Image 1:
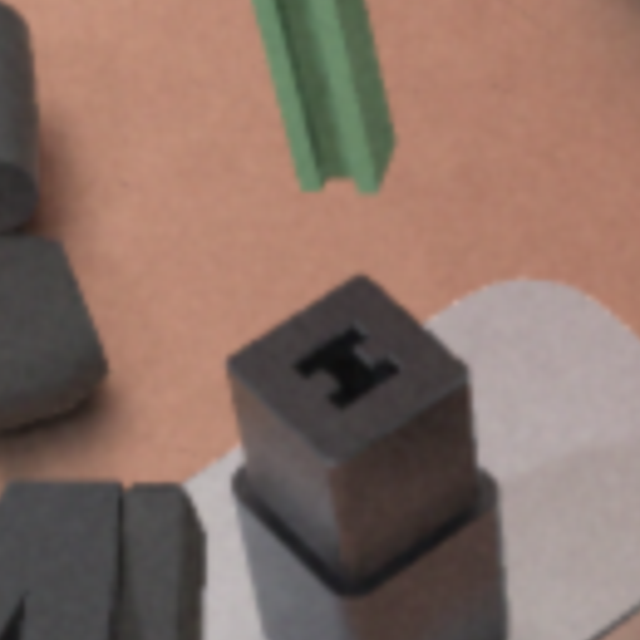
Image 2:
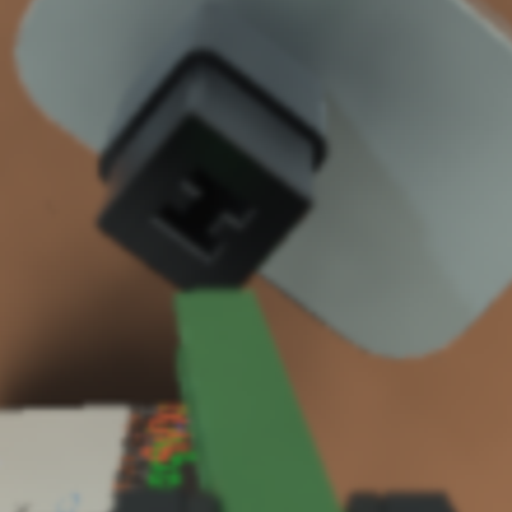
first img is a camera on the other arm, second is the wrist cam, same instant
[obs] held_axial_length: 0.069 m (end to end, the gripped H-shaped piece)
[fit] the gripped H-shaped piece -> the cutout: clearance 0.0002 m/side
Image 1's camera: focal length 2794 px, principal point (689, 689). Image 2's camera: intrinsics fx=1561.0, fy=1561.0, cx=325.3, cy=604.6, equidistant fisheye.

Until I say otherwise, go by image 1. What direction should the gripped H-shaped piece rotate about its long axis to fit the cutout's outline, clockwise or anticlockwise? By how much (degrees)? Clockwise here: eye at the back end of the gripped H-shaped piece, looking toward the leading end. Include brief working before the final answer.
Across its leading end, its midline runs from (311, 169) to (388, 171)
Matched to the cutout, that would run from (326, 153) to (374, 187)
So it's rolled about 39° anticlockwise
So: 39° clockwise
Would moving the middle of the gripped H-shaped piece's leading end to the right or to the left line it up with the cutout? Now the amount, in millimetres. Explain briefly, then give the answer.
Leading end at (349, 170), cutout at (347, 365)
Gap along the axis ≈ 26.5 mm
Pushed straight in, it lands at (373, 350)
Its miss has a component of 28.1 px to the right
Scale that way ≈ 9.9 px/mm
Offset = 28.1 / 9.9 = 2.8 mm
So: 2.8 mm left
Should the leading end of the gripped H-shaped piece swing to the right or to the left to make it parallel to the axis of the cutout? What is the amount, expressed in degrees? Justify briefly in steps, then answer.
Leading end at (349, 170)
10 mm back along its center line: (329, 83)
If it were straight, that would be at (339, 93)
The difference has a component of 9.1 px to the left
At about 11.06 px/mm, that's 9.1 / 11.06 = 0.8 mm
Its back end leans asin(0.8 / 10) = 5° that way, so its leading end points to the right
So: 5° left
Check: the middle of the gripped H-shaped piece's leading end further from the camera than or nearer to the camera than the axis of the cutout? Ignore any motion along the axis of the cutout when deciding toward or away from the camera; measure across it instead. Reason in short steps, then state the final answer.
Image 1: leading end at (349, 170), cutout at (347, 365)
Image 2: leading end at (214, 327), cutout at (203, 214)
Let g be the gap along the axis, d the offset away from image 1's camera, and s the offset to the right in image 1
s ≈ 2.8 mm
In image 1 it looks 18.0 mm out along the axis: 0.64 g + 0.77 d - 0.01 s = 18.0
In image 2 it looks 2.6 mm across the axis (right is positive): 0.89 d + 0.45 s = 2.6
Solving: g = 26.4 mm, d = 1.5 mm
So: further
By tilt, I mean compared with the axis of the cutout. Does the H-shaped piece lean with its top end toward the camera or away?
away
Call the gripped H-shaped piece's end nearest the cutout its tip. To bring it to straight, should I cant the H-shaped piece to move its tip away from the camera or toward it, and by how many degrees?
Tip away from the camera, 9°
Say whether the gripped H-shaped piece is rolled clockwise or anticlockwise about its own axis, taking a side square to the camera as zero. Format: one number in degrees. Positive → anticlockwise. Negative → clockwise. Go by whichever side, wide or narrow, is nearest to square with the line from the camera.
-22
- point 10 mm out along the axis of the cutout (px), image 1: (337, 300)
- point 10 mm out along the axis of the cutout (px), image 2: (199, 246)
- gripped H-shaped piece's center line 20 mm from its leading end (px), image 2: (233, 392)
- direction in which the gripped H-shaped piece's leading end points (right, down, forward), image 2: [-0.15, -0.45, 0.88]
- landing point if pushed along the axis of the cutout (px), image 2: (224, 232)
